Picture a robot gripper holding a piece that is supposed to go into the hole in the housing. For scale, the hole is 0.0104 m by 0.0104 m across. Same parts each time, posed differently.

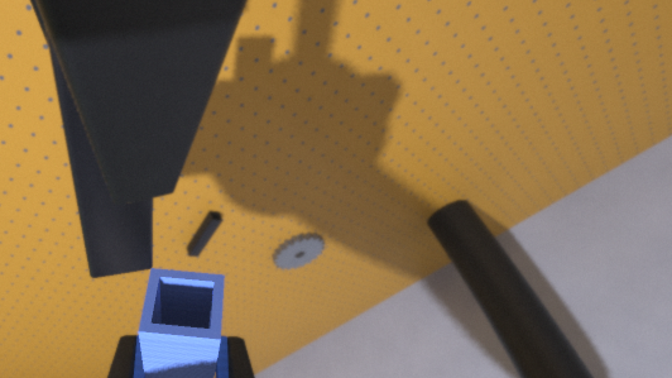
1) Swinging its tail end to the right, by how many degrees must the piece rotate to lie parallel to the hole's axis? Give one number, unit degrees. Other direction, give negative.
-3
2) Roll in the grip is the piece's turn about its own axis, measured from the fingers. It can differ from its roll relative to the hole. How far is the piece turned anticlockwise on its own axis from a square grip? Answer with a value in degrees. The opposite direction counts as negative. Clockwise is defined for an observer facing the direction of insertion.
-7
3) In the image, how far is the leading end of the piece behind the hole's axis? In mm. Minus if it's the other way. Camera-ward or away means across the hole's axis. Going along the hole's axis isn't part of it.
4
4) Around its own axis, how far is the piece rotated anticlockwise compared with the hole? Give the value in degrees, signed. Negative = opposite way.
21

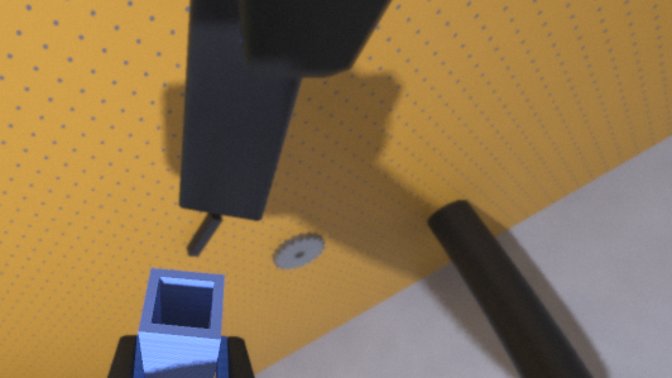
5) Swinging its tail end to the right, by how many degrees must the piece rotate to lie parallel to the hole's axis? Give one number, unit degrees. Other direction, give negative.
-2
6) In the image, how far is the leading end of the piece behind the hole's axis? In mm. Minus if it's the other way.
-2
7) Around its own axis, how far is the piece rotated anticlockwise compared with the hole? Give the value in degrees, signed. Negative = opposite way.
-4

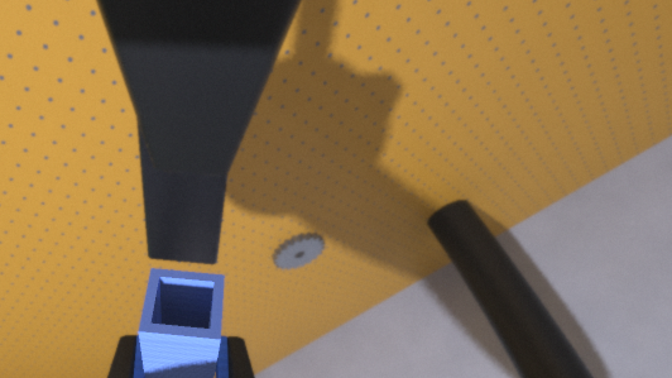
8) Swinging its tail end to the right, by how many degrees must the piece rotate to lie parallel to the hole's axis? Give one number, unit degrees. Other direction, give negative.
0
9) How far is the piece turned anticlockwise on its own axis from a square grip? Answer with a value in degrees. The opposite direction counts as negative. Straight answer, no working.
0
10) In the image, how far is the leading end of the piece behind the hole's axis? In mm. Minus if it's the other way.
0
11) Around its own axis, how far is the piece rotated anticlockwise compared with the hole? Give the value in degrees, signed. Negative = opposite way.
0

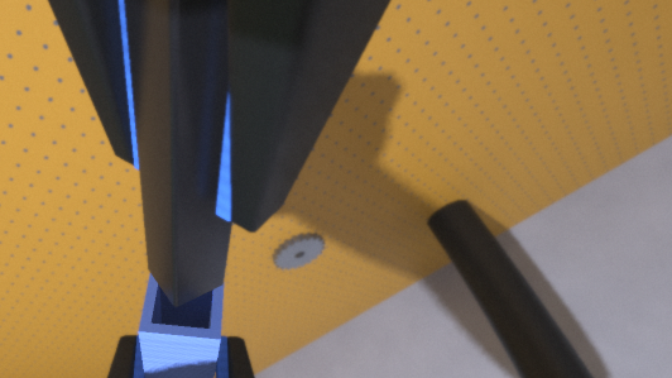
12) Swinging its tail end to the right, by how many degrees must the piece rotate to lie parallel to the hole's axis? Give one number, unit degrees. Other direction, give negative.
0
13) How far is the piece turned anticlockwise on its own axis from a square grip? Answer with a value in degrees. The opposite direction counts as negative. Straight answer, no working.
-19
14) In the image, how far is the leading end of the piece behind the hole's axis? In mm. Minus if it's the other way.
2
